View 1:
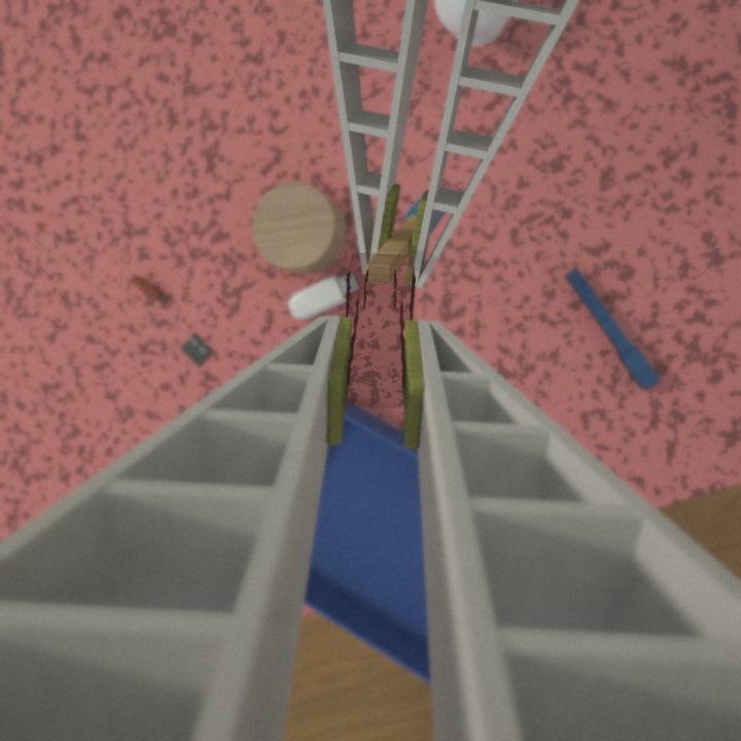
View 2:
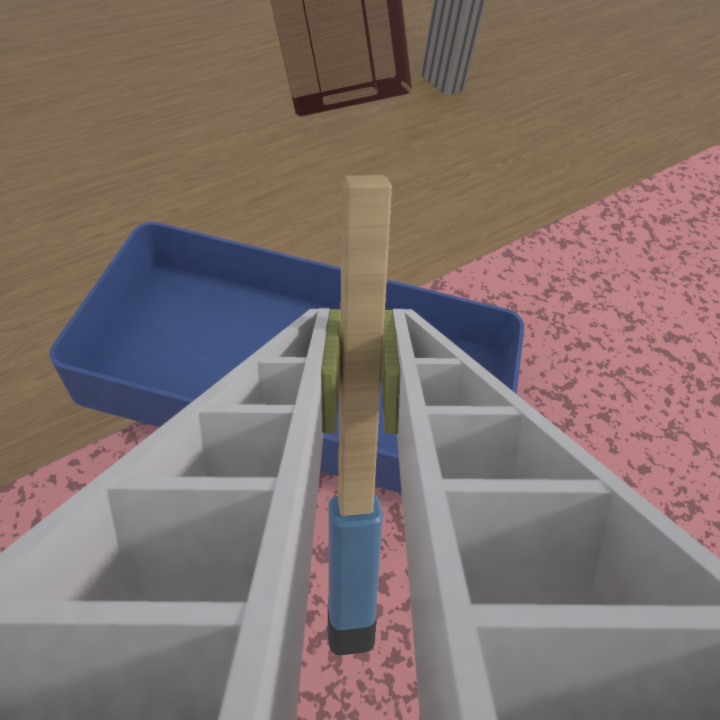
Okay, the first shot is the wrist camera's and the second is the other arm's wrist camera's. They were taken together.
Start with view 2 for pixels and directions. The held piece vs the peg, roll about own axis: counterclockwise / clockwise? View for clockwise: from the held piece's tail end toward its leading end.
Clockwise
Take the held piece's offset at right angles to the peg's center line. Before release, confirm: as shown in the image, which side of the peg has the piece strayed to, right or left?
Left
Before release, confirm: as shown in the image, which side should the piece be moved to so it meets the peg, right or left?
Right
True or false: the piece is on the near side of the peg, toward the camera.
True
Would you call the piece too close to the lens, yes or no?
Yes
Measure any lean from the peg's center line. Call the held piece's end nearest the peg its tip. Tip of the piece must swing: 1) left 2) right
1
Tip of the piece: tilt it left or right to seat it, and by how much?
Left by 11.3°
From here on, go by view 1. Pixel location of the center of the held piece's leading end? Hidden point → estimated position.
[380, 280]
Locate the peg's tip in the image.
[378, 273]
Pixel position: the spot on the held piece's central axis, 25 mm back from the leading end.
[378, 321]
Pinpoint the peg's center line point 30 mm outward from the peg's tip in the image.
[343, 317]
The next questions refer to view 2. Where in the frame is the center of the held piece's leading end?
[348, 95]
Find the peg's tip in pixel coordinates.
[366, 179]
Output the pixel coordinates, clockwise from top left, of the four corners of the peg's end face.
[341, 174], [386, 174], [392, 183], [346, 184]
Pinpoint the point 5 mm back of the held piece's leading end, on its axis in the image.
[340, 48]
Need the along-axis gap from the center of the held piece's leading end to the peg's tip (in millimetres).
10.2
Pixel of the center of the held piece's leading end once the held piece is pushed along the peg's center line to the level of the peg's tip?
[347, 183]
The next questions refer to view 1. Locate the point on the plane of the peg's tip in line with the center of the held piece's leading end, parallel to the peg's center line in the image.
[390, 267]
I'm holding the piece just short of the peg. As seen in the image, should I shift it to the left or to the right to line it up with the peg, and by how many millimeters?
To the left, 2.8 mm
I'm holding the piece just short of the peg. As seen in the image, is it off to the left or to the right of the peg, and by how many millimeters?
To the right, 2.8 mm
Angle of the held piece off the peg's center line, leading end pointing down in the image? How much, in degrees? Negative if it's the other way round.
-0.1
